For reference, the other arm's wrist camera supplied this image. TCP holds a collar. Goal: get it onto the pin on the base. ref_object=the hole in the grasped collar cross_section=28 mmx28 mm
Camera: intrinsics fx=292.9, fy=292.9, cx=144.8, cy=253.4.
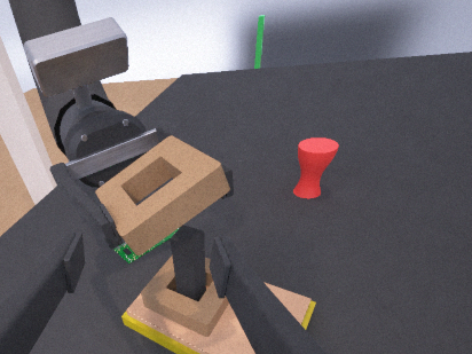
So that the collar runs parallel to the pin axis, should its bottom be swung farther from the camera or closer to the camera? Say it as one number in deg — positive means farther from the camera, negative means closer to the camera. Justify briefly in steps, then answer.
Bottom at (162, 200)
10 mm back along its center line: (154, 187)
If it were straight, that would be at (159, 185)
The difference has a component of 0.6 px closer to the camera
At about 0.94 px/mm, that's 0.6 / 0.94 = 0.6 mm
Its back end leans asin(0.6 / 10) = 3° that way, so its bottom points farther from the camera
Answer: -3
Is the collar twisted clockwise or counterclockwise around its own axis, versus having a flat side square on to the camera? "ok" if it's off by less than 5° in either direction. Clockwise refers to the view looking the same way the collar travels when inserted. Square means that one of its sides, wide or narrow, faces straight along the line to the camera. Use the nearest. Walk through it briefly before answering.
Across its bottom, its midline runs from (121, 230) to (203, 170)
Square to the camera, that would run from (119, 227) to (206, 172)
So it's rolled about 7° counterclockwise
Answer: Counterclockwise
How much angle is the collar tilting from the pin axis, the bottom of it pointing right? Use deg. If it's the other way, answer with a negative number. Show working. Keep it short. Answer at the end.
Bottom at (162, 200)
10 mm back along its center line: (154, 187)
If it were straight, that would be at (159, 185)
The difference has a component of 6.0 px left
At about 1.84 px/mm, that's 6.0 / 1.84 = 3.3 mm
Its back end leans asin(3.3 / 10) = 19° that way, so its bottom points right
Answer: 19
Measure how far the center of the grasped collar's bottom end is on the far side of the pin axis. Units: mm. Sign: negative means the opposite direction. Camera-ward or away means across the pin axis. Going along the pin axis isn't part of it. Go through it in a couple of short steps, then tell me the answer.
Bottom at (162, 200), pin at (187, 234)
Gap along the axis ≈ 33.1 mm
Pushed straight on, it lands at (168, 244)
Its miss has a component of 7.1 px closer to the camera
Scale that way ≈ 1.0 px/mm
Offset = 7.1 / 1.0 = 7.1 mm
Answer: -7.1
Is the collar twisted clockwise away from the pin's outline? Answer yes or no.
Yes
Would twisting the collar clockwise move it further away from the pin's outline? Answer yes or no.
Yes
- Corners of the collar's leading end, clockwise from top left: (108, 209), (180, 155), (232, 189), (137, 257)
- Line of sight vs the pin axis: 50°
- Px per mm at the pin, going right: 1.5
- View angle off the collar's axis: 57°
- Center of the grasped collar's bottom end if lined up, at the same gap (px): (183, 191)
